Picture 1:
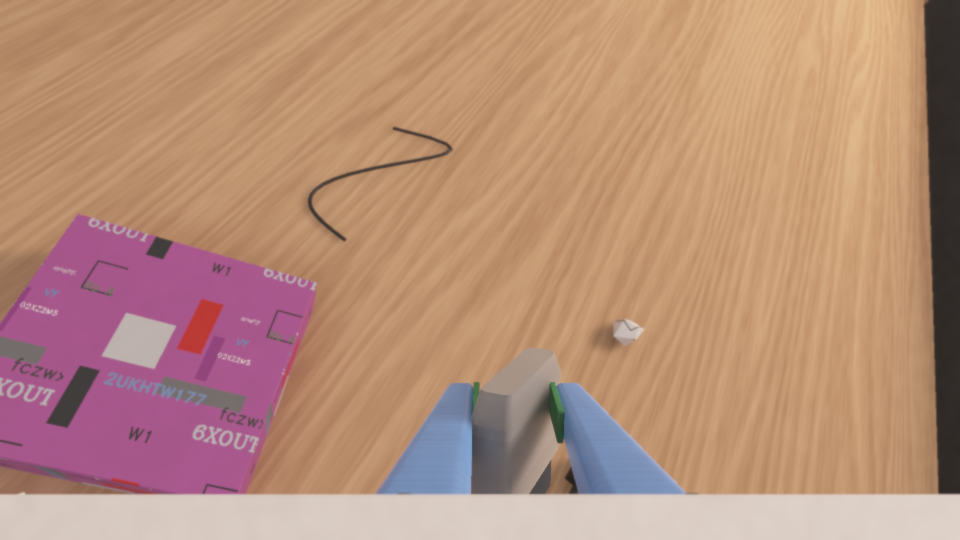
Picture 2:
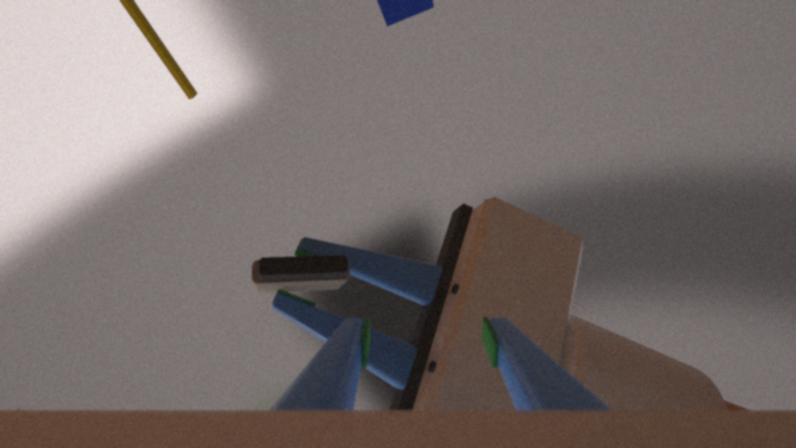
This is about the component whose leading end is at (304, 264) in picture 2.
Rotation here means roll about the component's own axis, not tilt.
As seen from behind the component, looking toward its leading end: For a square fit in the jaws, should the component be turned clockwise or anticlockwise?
anticlockwise

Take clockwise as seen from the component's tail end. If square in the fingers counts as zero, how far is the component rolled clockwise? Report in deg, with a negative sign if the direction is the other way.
25
